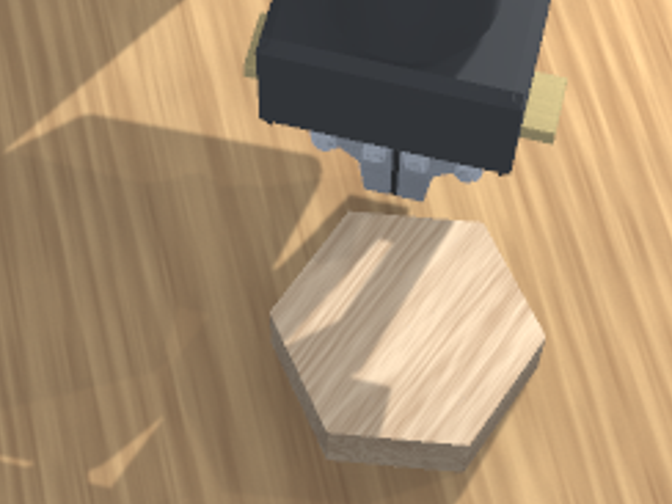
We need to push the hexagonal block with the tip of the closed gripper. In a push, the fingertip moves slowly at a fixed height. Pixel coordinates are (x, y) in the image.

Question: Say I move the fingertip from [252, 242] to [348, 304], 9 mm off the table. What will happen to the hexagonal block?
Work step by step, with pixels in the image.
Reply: In the image, it goes mostly right.
The center of mass is at [405, 340].
The push's line passes through the center of mass.
Pushing right, through the center of mass, slides it with almost no turn.
Answer: It slides along with almost no turn.
